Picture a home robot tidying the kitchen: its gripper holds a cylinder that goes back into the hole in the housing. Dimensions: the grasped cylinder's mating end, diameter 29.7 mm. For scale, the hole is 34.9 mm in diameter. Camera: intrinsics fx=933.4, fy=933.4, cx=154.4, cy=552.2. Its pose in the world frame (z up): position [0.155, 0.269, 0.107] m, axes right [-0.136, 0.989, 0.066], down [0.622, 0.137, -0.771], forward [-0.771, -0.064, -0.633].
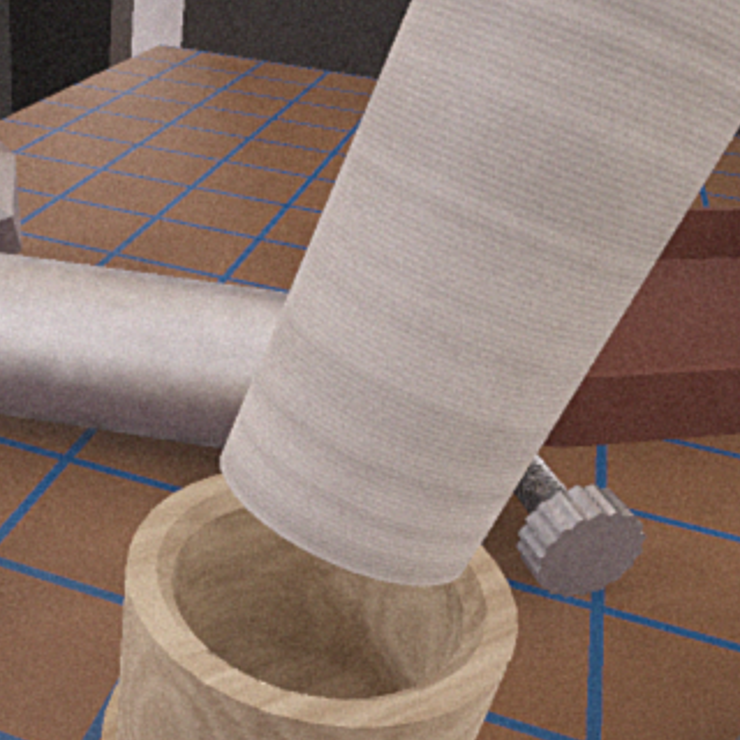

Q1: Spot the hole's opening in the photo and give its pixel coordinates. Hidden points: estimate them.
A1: (319, 576)
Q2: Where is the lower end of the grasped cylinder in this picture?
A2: (343, 503)
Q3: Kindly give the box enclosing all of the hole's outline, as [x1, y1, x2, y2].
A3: [174, 490, 467, 685]
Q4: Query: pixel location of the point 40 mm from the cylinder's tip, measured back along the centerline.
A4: (530, 139)
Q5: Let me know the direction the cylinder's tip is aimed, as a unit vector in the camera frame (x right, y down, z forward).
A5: [-0.32, 0.80, 0.51]
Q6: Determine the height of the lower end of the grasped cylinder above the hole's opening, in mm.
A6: 10 mm
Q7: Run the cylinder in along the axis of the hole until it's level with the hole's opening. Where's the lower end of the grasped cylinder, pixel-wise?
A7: (327, 571)
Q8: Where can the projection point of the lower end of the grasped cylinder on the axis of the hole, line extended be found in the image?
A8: (335, 508)
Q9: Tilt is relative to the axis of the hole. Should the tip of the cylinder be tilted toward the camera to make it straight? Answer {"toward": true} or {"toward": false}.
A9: {"toward": false}
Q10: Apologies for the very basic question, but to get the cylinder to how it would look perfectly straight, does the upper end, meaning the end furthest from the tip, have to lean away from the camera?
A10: No
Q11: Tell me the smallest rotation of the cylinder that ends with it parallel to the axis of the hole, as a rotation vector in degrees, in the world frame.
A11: [14, 9, 0]
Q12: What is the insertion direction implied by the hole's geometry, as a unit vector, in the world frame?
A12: [0.00, 0.00, -1.00]
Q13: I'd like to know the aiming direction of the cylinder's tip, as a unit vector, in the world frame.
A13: [0.15, -0.24, -0.96]
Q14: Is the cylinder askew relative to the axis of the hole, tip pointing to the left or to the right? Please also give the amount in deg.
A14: Left, 12 degrees
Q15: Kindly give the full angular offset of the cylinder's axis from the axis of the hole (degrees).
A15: 16 degrees
